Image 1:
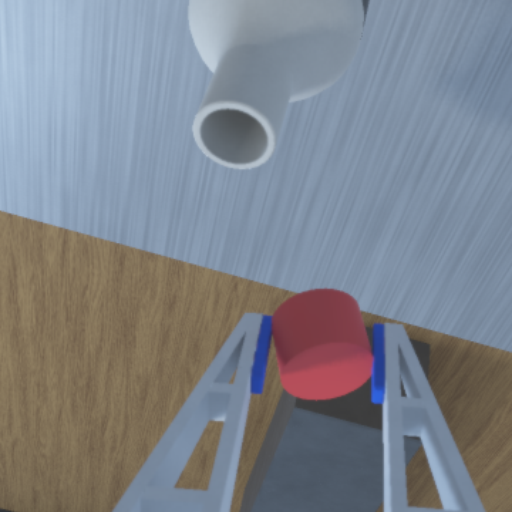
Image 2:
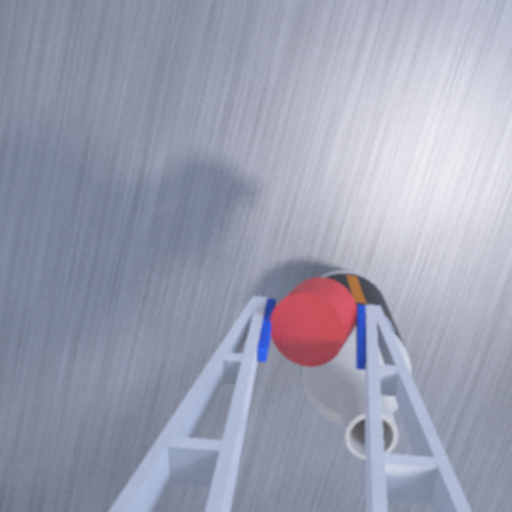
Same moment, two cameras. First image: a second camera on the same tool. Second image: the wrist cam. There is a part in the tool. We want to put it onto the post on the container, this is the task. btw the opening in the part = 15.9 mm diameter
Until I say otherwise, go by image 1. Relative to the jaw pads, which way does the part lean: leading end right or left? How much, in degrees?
left, 14 degrees
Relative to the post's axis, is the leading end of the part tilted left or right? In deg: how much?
left, 18 degrees
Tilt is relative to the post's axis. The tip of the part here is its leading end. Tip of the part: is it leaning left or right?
Left.
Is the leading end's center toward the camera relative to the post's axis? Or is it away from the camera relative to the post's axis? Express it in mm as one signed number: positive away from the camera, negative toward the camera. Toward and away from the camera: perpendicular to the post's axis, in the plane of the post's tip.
35.8
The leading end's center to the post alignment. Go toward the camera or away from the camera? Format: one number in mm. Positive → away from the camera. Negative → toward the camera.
-35.8
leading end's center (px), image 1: [315, 317]
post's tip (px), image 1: [234, 137]
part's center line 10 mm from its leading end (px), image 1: [324, 356]
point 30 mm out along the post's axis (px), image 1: [191, 256]
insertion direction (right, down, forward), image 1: [0.15, -0.71, 0.69]
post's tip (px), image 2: [371, 437]
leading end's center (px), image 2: [322, 311]
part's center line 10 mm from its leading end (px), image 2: [311, 324]
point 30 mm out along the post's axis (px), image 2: [387, 503]
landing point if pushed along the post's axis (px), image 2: [321, 303]
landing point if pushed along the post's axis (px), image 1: [320, 294]
